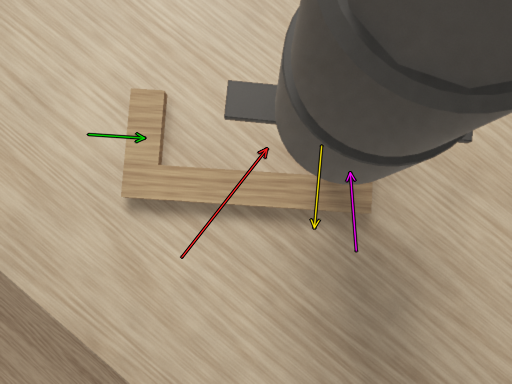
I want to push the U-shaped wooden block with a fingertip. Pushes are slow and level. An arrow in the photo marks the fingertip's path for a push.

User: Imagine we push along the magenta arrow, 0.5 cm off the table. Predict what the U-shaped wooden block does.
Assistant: It slides, and turns counterclockwise by about 15° (seen from above).
